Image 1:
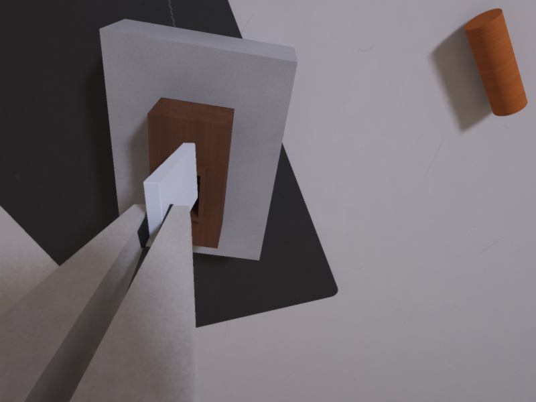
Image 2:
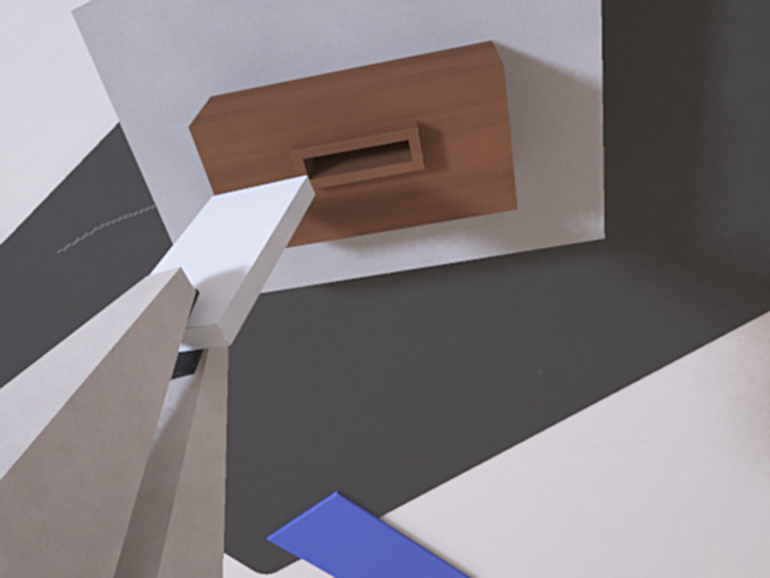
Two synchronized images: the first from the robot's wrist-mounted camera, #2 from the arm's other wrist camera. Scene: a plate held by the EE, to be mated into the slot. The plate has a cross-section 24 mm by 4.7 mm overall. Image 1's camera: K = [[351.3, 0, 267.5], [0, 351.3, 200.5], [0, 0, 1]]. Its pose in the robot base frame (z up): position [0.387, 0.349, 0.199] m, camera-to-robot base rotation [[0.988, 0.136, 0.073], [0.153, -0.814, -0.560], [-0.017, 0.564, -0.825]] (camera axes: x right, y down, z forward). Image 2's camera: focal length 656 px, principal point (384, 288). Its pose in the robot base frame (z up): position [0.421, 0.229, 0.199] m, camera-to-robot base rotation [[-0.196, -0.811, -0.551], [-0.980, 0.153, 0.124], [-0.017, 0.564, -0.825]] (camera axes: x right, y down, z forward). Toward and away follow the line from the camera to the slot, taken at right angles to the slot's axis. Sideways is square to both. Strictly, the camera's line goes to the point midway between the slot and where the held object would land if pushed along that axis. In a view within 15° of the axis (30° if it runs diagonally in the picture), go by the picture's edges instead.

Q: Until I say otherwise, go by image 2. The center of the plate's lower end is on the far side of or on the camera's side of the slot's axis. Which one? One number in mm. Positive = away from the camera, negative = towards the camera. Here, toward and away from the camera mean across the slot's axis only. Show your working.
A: Image 2: tip at (262, 195), slot at (357, 160)
Image 1: tip at (191, 170), slot at (193, 197)
Let g be the gap along the axis, d the offset away from image 2's camera, and s the offset to the right in image 2
s ≈ -18.4 mm
In image 2 it looks 10.3 mm out along the axis: 0.4 g + 0.91 d + 0.14 s = 10.3
In image 1 it looks -10.3 mm out along the axis: 0.59 g - 0.21 d + 0.78 s = -10.3
Solving: g = 10.3 mm, d = 9.6 mm
Answer: 9.6

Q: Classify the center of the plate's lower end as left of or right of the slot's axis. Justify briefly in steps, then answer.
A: Tip at (262, 195), slot at (357, 160)
Gap along the axis ≈ 10.4 mm
Pushed straight in, it lands at (270, 175)
Its miss has a component of 80.6 px left
Scale that way ≈ 4.38 px/mm
Offset = 80.6 / 4.38 = 18.4 mm
Answer: left

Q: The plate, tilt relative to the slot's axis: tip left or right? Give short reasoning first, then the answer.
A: Tip at (262, 195)
30 mm back along its center line: (207, 276)
If it were straight, that would be at (234, 268)
The difference has a component of 26.0 px left
At about 5.59 px/mm, that's 26.0 / 5.59 = 4.7 mm
Its tail end leans asin(4.7 / 30) = 9° that way, so its tip points right
Answer: right

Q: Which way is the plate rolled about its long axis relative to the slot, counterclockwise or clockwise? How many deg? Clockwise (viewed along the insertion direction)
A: counterclockwise, 7 degrees

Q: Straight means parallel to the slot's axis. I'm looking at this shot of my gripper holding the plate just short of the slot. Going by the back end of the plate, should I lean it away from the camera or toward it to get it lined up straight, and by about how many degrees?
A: Toward the camera, 7°

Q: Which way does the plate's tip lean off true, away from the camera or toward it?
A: Toward

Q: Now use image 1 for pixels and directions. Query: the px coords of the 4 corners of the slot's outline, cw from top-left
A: (188, 174), (200, 175), (198, 217), (187, 216)

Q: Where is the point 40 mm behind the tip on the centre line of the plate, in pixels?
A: (163, 209)

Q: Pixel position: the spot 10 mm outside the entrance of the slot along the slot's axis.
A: (189, 209)

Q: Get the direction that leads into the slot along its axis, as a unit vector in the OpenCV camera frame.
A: [0.02, -0.56, 0.83]

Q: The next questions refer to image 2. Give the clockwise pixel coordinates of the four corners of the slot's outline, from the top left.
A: (302, 158), (408, 139), (412, 161), (308, 180)

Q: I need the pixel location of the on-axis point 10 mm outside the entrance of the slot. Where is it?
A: (355, 178)

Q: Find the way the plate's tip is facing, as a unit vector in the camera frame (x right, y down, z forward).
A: [0.20, -0.61, 0.76]

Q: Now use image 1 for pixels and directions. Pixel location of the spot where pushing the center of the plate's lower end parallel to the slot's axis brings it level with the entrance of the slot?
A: (195, 159)

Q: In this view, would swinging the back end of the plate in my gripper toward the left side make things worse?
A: Yes

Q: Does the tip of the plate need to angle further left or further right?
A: Further left
